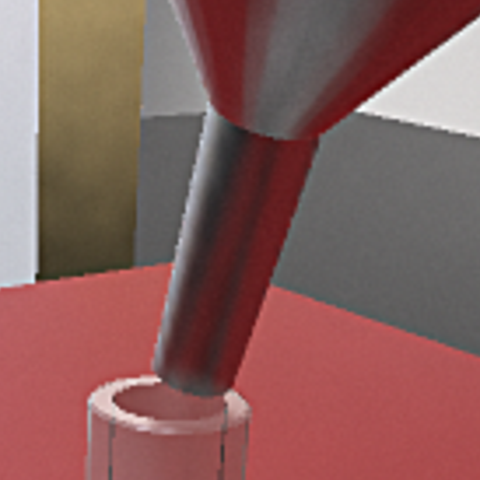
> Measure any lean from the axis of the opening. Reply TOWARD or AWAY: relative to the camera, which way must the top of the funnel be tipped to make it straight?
AWAY

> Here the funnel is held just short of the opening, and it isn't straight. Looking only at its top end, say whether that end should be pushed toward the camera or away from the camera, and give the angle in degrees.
Away from the camera, 12°

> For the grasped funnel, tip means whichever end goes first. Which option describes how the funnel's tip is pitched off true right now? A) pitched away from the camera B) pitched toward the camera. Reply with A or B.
A

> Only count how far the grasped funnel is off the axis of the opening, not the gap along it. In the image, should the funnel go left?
Yes

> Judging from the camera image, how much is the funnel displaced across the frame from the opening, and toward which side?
2 mm toward the right

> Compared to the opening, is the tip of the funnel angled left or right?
Left.
